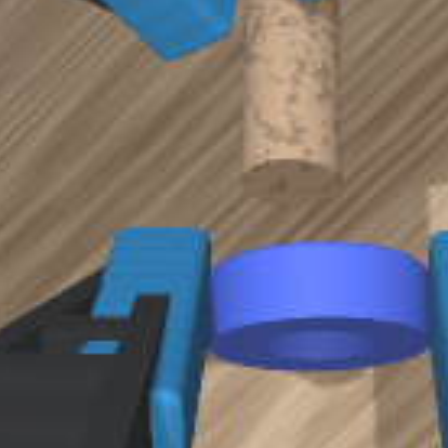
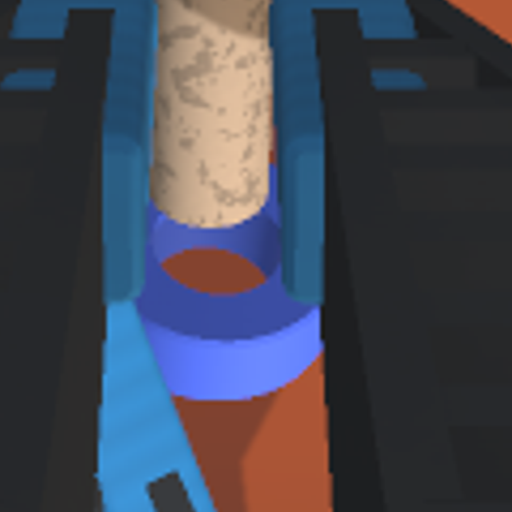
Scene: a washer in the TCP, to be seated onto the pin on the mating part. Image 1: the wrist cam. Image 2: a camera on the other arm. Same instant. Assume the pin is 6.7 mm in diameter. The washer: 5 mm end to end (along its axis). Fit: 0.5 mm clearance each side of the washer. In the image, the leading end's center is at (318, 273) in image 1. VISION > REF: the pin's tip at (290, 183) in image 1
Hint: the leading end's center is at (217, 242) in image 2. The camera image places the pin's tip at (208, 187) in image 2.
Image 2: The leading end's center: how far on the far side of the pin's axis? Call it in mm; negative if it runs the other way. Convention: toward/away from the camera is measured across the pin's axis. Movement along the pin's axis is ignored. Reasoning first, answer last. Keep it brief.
Image 2: leading end at (217, 242), pin at (208, 187)
Image 1: leading end at (318, 273), pin at (290, 183)
Let g be the gap along the axis, d the offset away from image 2's camera, and s the offset to the right in image 2
s ≈ 0.6 mm
In image 2 it looks 3.1 mm out along the axis: 0.76 g - 0.64 d = 3.1
In image 1 it looks 6.0 mm out along the axis: 0.88 g + 0.38 d - 0.29 s = 6.0
Solving: g = 6.0 mm, d = 2.3 mm
Answer: +2.3
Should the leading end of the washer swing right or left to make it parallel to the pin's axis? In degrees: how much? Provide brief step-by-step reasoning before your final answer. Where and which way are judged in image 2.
Leading end at (217, 242)
10 mm back along its center line: (202, 350)
If it were straight, that would be at (214, 369)
The difference has a component of 13.1 px left
At about 16.5 px/mm, that's 13.1 / 16.5 = 0.8 mm
Its back end leans asin(0.8 / 10) = 5° that way, so its leading end points right
Answer: left, 5°
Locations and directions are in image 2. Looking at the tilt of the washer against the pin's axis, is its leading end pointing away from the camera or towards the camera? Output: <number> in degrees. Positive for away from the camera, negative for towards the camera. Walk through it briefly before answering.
Leading end at (217, 242)
10 mm back along its center line: (202, 350)
If it were straight, that would be at (214, 369)
The difference has a component of 16.5 px away from the camera
At about 11.89 px/mm, that's 16.5 / 11.89 = 1.4 mm
Its back end leans asin(1.4 / 10) = 8° that way, so its leading end points towards the camera
Answer: -8
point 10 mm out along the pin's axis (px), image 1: (289, 318)
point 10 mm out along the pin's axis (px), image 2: (205, 321)
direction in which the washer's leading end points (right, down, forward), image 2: [0.09, -0.76, -0.64]
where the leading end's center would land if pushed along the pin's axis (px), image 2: (219, 160)
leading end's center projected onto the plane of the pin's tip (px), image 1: (318, 193)
